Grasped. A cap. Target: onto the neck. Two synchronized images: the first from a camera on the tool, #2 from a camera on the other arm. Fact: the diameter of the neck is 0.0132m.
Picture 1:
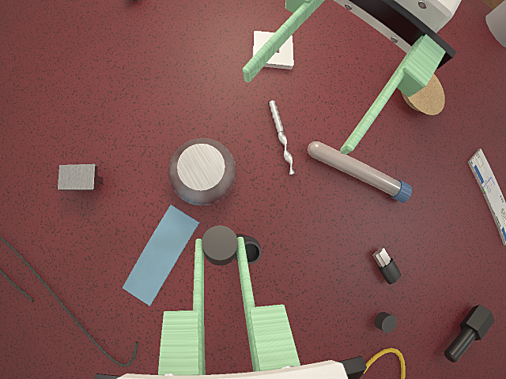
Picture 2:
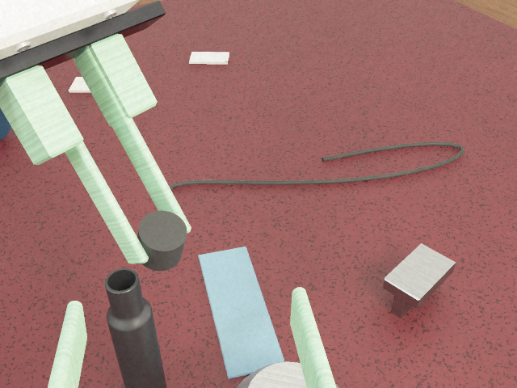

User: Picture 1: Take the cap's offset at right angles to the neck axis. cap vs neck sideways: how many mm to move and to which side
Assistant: 17 mm, right
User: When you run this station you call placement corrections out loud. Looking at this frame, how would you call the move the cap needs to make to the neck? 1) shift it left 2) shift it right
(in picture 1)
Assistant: 2
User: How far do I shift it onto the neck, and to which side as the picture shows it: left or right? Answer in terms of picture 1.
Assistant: 17 mm to the right
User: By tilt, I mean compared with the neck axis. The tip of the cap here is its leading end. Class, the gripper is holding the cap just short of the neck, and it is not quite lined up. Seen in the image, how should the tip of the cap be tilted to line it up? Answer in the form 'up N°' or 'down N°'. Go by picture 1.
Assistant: up 19°
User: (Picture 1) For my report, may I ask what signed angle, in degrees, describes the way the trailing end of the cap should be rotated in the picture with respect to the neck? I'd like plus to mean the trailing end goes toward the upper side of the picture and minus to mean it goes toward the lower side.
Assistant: -19°
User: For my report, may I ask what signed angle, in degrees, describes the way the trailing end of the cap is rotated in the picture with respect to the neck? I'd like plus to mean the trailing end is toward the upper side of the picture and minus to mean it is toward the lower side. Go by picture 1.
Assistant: +19°
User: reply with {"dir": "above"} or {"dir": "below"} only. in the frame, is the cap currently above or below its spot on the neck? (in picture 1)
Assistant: {"dir": "above"}
